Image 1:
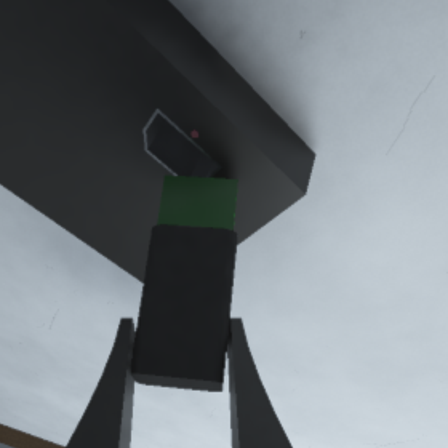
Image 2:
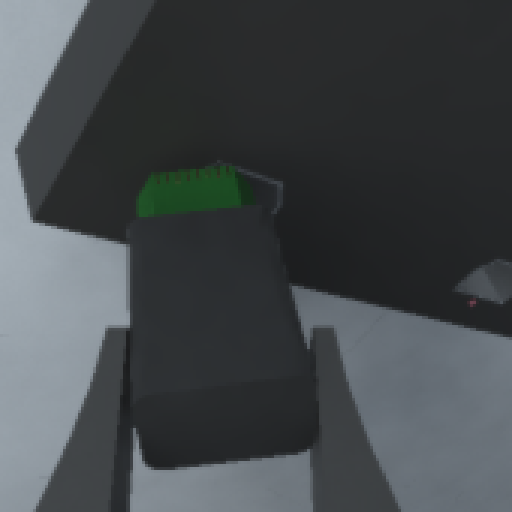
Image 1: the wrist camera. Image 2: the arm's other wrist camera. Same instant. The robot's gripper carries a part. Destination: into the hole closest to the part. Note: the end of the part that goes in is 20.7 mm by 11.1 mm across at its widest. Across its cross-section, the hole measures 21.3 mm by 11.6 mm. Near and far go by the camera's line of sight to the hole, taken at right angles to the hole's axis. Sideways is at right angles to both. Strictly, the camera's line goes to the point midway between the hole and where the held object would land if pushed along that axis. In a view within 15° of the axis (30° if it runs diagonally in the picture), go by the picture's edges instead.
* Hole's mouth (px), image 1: (178,154)
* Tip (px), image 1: (201,189)
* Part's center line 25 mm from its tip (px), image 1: (192,267)
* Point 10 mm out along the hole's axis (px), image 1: (167,175)
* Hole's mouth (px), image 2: (232,196)
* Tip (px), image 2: (194,196)
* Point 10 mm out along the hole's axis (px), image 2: (248,234)
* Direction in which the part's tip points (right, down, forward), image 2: [-0.11, -0.70, 0.71]
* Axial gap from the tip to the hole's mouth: 0.43 cm
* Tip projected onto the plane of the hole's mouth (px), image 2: (188,180)
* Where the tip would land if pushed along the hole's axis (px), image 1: (205,180)

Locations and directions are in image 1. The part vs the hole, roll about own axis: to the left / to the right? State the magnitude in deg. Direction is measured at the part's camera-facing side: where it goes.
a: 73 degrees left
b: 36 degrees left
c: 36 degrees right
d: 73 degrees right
b

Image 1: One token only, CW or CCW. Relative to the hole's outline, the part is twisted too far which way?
CCW

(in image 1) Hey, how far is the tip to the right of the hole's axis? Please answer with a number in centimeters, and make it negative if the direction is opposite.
1.04

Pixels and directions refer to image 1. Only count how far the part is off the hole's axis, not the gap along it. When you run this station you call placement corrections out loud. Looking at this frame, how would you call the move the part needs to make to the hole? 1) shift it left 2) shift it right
1

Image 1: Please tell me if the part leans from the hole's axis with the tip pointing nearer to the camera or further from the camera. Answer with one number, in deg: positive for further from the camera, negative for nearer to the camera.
-11

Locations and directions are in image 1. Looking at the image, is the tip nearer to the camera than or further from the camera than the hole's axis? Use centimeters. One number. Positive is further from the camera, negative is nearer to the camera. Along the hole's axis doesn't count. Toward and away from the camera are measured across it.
0.29

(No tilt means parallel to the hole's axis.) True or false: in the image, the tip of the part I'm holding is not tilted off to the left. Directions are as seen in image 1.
False

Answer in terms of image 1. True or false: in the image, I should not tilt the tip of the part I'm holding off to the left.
True

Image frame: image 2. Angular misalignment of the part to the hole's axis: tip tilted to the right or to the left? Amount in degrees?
6 degrees right

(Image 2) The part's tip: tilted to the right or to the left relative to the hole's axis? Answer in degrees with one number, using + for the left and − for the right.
-6
